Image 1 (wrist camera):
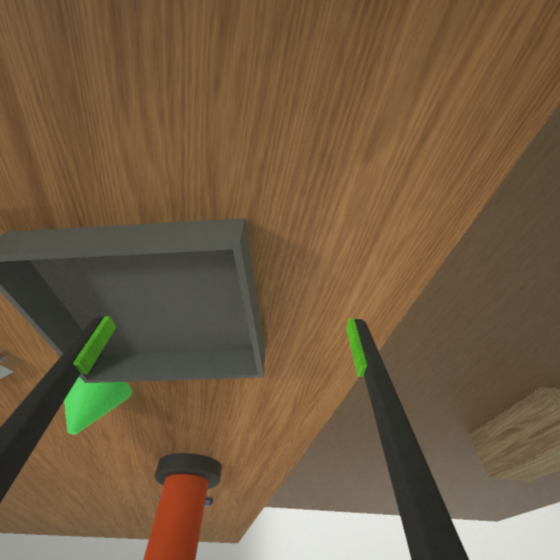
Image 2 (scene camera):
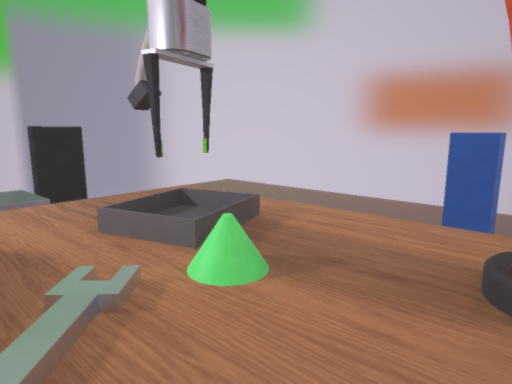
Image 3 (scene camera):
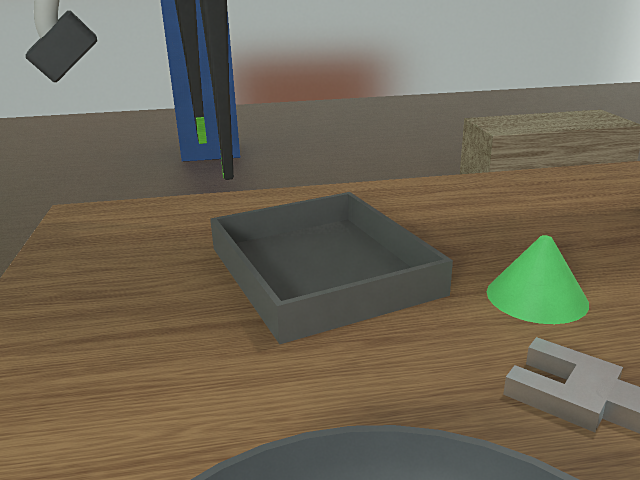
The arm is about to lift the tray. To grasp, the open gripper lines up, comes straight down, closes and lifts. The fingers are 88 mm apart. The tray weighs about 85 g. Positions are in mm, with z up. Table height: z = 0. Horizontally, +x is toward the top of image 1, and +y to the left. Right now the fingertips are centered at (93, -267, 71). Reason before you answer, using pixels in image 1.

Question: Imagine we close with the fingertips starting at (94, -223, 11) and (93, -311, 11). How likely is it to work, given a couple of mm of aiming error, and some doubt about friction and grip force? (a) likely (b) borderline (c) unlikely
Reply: Open fingertips: (165, 239) and (326, 241)
Their height above the table: 11 mm
Way in: a finger hits the tray at (155, 253).
Answer: c
